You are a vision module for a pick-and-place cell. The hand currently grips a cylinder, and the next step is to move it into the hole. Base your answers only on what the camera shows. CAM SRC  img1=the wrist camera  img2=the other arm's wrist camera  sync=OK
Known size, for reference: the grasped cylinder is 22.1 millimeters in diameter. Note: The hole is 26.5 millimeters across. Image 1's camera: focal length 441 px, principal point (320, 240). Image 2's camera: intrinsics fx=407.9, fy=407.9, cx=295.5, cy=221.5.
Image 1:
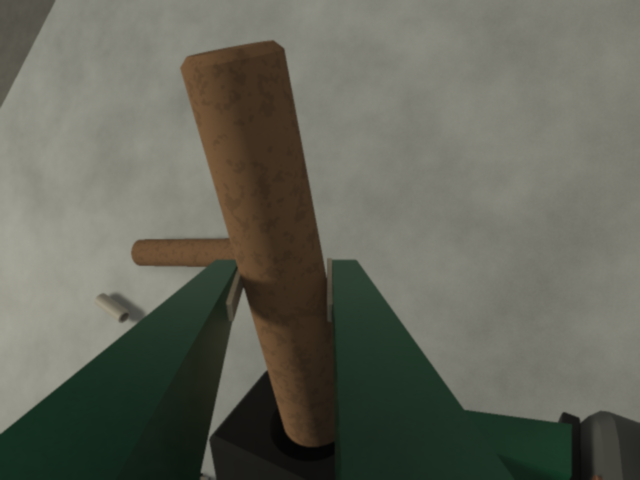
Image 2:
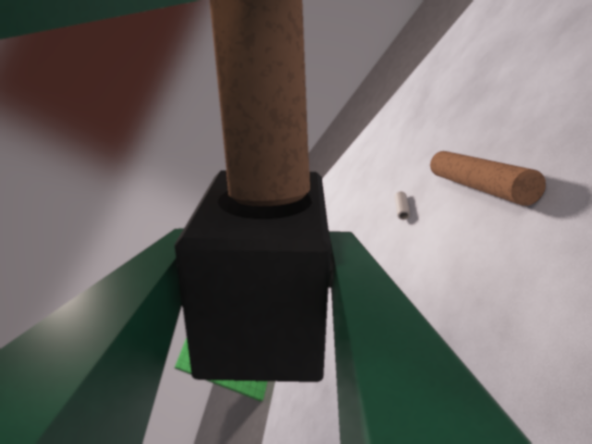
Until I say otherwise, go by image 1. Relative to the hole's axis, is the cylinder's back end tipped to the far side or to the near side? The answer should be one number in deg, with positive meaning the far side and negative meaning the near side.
0.8

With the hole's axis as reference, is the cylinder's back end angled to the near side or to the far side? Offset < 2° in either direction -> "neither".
neither

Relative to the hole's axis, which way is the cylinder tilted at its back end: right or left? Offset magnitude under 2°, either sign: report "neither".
left

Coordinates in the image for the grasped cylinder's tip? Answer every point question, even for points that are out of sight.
(318, 420)

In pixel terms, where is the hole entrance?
(310, 424)

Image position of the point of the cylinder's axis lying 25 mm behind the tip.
(304, 362)

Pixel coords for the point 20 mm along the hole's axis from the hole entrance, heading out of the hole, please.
(309, 379)

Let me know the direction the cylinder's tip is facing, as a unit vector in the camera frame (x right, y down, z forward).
[0.16, 0.88, 0.45]

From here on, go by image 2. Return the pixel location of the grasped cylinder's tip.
(269, 197)

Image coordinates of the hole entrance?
(265, 199)

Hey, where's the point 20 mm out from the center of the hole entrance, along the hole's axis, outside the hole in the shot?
(263, 128)

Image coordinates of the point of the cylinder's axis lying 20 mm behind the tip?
(264, 122)

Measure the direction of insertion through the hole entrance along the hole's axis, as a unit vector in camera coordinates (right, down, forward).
[-0.01, 0.90, 0.43]

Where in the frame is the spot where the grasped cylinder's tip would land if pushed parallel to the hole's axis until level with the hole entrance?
(269, 202)

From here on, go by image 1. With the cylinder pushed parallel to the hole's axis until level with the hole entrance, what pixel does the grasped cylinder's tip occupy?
(318, 423)

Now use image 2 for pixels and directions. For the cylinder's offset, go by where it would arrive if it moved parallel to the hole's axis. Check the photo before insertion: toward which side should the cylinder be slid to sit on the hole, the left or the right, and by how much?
The left, 1.2 mm

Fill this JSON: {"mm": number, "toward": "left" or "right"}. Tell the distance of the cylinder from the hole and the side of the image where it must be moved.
{"mm": 1.2, "toward": "left"}

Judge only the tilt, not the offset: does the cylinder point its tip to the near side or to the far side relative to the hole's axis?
near side
